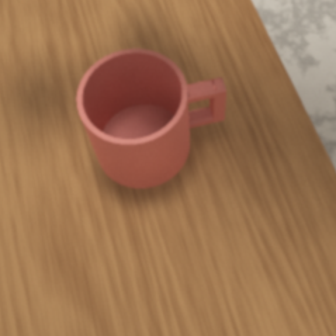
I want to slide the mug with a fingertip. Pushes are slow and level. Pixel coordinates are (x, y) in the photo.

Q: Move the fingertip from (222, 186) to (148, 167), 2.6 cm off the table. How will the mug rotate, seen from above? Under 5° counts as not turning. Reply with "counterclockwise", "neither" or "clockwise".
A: clockwise
